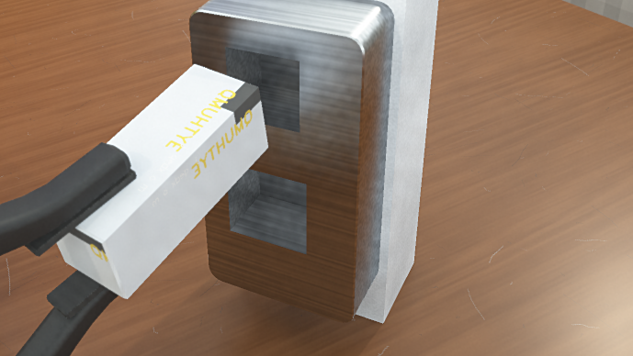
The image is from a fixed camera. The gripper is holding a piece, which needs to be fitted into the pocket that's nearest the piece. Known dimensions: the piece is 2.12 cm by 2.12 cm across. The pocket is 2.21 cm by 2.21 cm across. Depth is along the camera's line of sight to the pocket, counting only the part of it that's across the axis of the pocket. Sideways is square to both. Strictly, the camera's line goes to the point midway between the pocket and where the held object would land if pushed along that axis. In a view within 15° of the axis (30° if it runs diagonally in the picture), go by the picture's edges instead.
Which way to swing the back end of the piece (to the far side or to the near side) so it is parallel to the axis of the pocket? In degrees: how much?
15° to the near side

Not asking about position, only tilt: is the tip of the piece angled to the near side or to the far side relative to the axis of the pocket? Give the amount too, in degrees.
15° to the near side

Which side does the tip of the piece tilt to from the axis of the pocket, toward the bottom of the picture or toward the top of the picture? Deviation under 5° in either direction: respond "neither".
neither

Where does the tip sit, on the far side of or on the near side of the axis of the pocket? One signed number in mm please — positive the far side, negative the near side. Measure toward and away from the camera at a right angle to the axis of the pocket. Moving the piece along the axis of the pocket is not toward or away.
3

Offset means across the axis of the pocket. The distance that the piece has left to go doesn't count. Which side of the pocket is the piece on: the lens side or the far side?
the far side

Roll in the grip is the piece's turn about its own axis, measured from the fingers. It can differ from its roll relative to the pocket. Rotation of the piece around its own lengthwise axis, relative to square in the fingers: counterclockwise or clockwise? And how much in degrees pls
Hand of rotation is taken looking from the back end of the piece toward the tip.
0°

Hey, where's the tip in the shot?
[232, 104]

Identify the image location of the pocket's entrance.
[262, 89]

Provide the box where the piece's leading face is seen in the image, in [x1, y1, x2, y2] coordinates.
[197, 65, 267, 143]

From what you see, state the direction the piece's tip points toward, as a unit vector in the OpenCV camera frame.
[0.61, -0.59, 0.52]

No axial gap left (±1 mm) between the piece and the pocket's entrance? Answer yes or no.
no

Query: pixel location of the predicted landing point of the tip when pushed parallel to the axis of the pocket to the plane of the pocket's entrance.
[248, 89]
